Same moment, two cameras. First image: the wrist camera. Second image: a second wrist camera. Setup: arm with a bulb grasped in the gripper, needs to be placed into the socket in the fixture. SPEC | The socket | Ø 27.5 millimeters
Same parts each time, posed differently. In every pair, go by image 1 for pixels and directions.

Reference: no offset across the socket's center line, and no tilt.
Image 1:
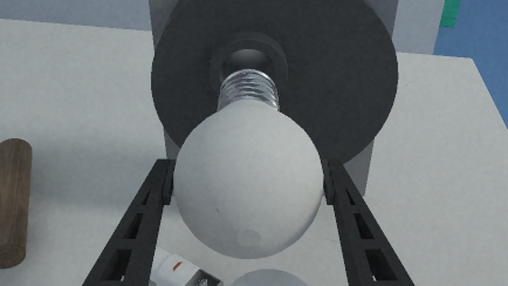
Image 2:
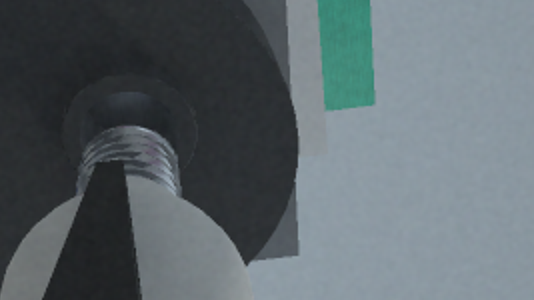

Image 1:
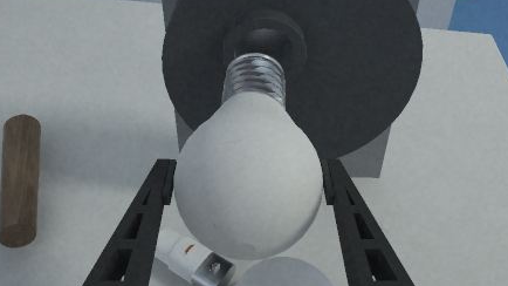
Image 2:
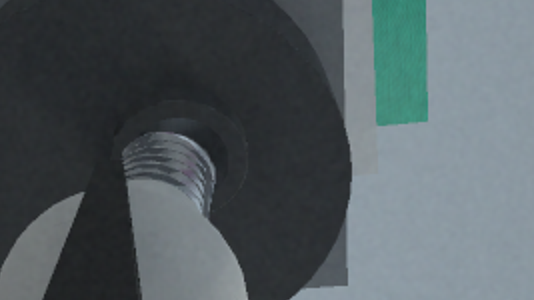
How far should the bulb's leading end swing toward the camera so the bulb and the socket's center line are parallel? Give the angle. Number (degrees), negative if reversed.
-7.1
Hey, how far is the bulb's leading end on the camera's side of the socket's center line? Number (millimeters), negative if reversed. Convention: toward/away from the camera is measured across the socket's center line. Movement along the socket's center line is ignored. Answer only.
-2.3
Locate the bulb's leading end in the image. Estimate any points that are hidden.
[255, 74]
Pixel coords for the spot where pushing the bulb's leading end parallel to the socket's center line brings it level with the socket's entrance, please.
[255, 60]
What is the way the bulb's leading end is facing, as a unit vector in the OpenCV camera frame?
[0.05, -0.66, 0.75]

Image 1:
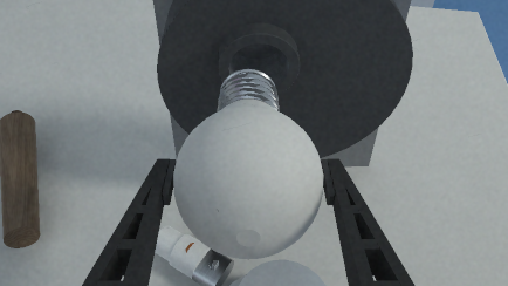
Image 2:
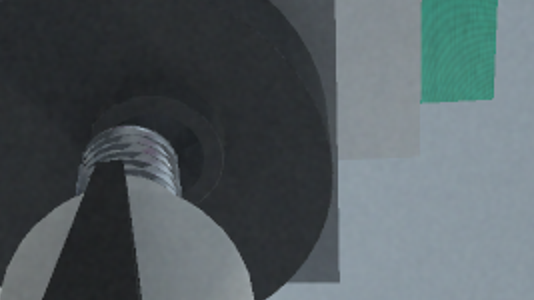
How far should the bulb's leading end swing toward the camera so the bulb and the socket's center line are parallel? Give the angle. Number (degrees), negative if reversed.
9.2
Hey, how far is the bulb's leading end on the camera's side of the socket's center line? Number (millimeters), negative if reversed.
-4.2
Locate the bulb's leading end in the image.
[248, 92]
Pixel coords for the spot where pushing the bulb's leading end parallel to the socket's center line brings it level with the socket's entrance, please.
[248, 76]
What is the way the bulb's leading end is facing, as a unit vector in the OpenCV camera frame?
[0.00, -0.50, 0.87]

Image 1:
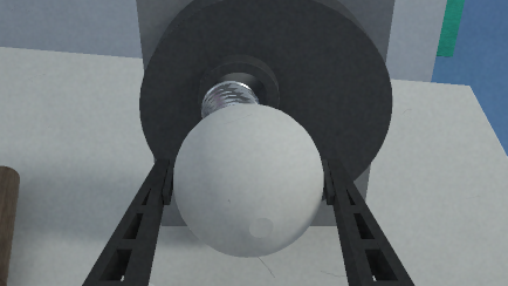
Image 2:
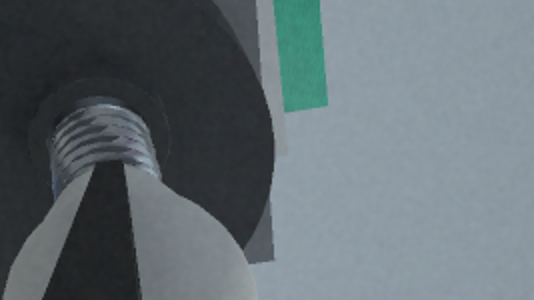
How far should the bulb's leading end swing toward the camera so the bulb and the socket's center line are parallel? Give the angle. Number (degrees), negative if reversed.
3.9
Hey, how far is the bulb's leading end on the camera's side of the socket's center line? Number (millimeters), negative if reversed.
0.3
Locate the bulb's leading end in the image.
[229, 105]
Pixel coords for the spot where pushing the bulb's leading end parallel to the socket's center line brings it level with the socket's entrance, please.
[230, 98]
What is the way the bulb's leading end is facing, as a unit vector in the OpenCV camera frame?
[-0.15, -0.39, 0.91]

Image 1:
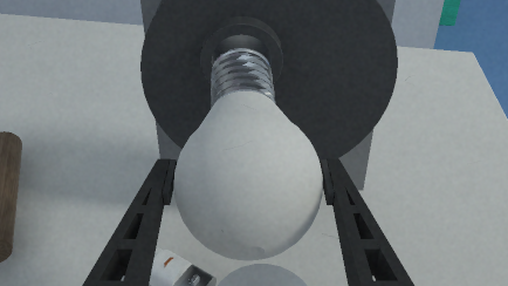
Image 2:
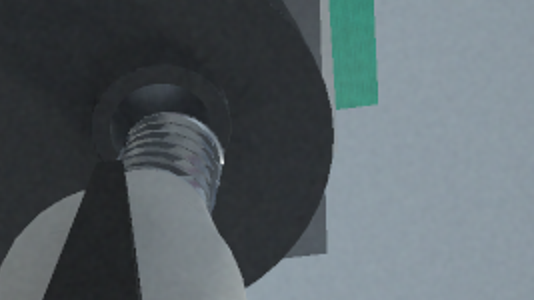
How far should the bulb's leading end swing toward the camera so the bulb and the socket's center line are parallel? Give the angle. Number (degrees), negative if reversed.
-14.1
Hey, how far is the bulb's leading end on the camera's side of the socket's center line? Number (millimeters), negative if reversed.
3.2
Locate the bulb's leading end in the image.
[241, 69]
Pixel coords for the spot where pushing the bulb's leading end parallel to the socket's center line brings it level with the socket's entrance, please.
[241, 56]
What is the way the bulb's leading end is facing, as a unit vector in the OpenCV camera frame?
[-0.06, -0.70, 0.71]

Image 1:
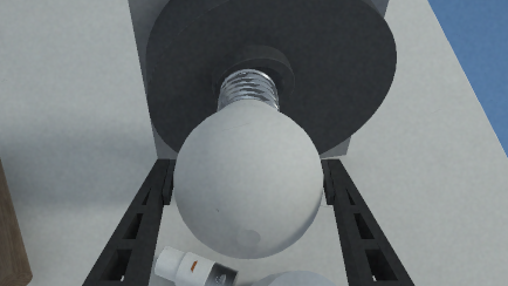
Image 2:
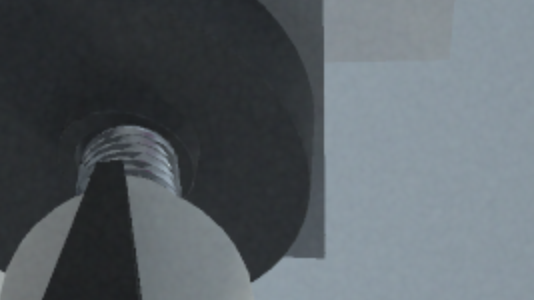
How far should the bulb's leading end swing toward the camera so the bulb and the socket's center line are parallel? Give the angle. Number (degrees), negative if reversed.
15.7
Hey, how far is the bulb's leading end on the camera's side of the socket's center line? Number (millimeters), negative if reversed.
3.5
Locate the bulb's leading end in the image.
[248, 92]
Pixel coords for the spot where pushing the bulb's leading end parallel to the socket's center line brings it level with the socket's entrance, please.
[246, 86]
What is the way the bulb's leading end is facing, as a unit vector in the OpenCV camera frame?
[0.00, -0.50, 0.87]
